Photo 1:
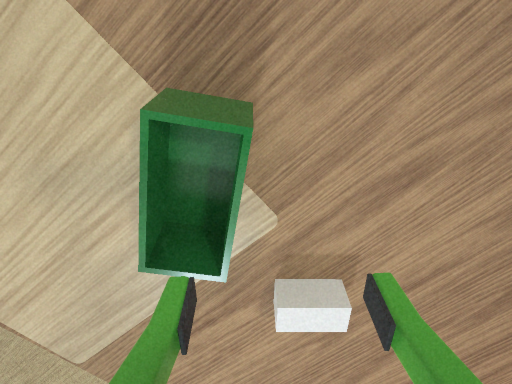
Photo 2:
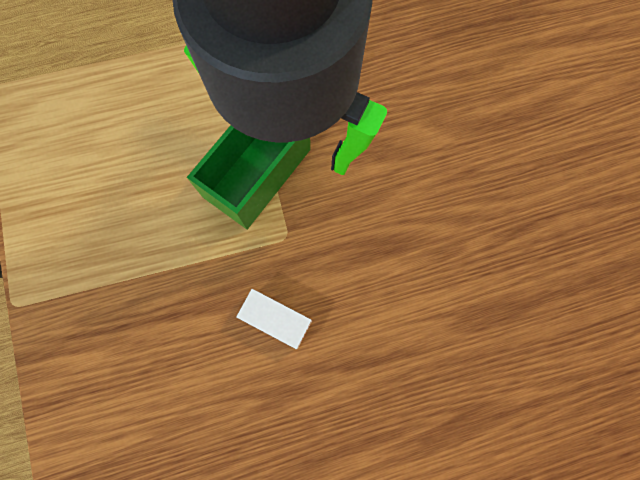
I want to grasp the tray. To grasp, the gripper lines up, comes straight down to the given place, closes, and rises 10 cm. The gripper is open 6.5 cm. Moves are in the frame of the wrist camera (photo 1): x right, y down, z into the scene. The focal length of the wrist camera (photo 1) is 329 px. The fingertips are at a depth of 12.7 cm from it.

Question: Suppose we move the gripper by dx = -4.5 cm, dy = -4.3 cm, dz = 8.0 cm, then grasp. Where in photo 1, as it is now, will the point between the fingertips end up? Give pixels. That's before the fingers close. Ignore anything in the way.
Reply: (198, 180)

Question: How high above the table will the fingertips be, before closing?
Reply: 1.9 cm

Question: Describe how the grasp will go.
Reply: It's held firmly, and lifts cleanly.

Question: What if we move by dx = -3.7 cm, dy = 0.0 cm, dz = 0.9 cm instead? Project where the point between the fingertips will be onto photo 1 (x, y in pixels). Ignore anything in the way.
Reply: (188, 280)
